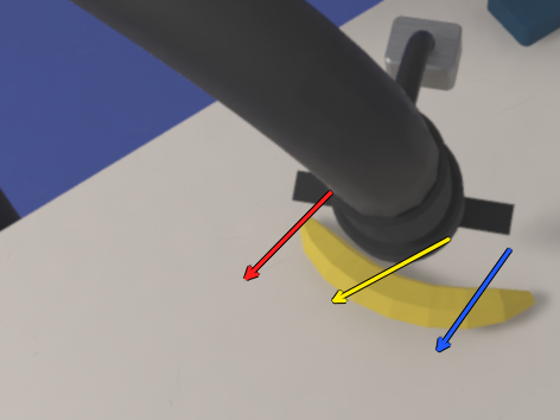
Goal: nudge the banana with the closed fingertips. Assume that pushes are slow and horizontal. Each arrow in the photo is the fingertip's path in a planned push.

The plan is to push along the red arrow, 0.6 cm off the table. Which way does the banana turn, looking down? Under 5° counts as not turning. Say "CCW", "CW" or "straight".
CCW
